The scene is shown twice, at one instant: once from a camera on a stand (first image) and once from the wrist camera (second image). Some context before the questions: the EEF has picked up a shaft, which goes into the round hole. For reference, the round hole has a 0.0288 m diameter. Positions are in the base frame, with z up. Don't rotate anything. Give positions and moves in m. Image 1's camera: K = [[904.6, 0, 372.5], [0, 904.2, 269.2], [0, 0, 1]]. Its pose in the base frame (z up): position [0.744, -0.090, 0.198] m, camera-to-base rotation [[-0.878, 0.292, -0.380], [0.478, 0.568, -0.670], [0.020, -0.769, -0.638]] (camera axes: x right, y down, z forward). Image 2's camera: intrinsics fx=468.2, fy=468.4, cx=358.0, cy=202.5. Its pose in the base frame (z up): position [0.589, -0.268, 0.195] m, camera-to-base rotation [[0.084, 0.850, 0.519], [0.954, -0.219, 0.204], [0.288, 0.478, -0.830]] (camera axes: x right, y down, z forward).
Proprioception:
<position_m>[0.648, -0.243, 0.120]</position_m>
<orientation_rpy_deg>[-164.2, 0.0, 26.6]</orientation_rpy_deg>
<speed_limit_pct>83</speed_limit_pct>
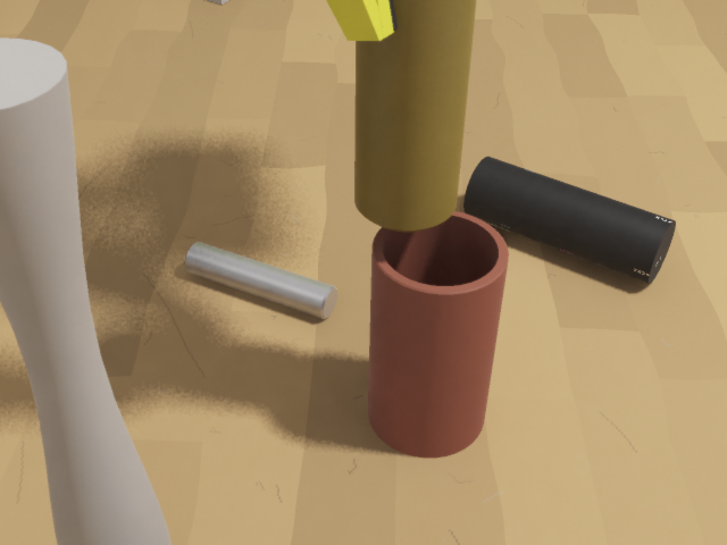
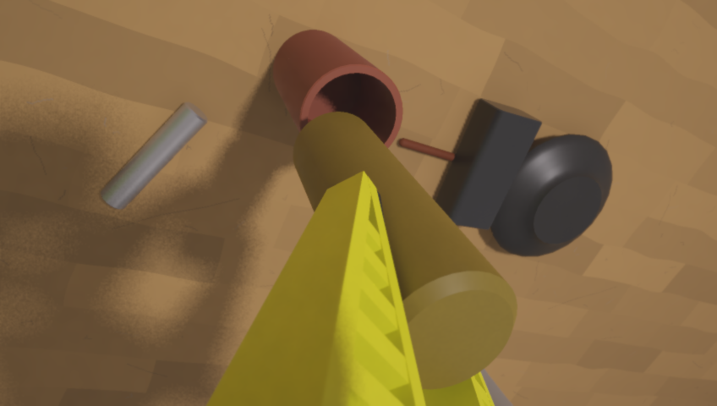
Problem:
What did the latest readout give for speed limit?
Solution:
83%

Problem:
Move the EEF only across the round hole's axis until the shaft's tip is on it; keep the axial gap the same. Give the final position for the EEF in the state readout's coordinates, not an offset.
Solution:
[0.643, -0.234, 0.120]
